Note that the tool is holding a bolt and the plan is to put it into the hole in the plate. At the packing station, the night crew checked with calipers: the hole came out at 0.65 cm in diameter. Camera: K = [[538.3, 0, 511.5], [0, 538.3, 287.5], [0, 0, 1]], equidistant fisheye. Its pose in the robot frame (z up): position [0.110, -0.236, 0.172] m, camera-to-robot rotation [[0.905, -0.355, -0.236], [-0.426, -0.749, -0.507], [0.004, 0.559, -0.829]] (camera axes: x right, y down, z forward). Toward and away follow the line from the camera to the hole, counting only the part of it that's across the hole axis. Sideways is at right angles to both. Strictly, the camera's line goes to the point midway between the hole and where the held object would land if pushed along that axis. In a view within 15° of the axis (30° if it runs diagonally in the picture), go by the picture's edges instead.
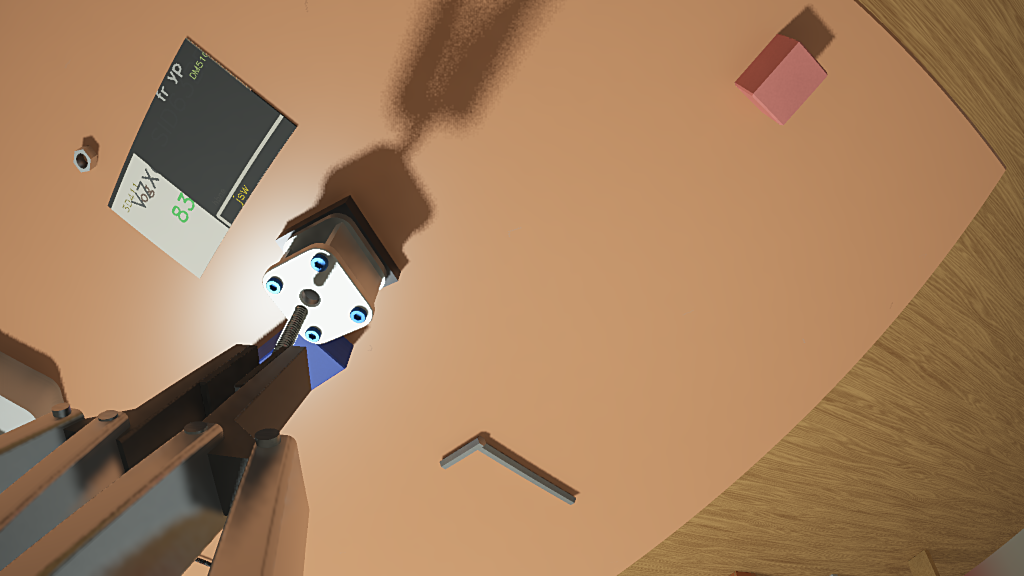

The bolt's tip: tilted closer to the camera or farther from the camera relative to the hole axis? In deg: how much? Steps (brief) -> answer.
Tip at (301, 310)
10 mm back along its center line: (292, 329)
If it were straight, that would be at (292, 329)
The difference has a component of 0.1 px closer to the camera
At about 2.3 px/mm, that's 0.1 / 2.3 = 0.0 mm
Its tail end leans asin(0.0 / 10) = 0° that way
Answer: 0°
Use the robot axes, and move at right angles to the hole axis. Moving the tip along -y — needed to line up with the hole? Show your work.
Move right ≈ 0.6 mm, along [0.51, -0.86, 0.00]
Move farther from the camera ≈ 0.4 mm, along [-0.86, -0.51, 0.00]
y: 0.6 × -0.86 + 0.4 × -0.51 = -0.7 mm
Answer: yes
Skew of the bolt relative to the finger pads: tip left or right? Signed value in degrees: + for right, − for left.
-1
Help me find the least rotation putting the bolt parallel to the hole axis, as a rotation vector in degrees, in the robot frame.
[0, 0, 0]
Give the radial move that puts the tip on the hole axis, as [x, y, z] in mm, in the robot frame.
[0.0, -0.7, 0.0]
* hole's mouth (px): (309, 298)
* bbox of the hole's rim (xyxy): [300, 290, 318, 305]
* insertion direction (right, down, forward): [0.00, -0.56, 0.83]
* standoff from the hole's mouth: 7.8 mm
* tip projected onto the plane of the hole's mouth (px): (308, 296)
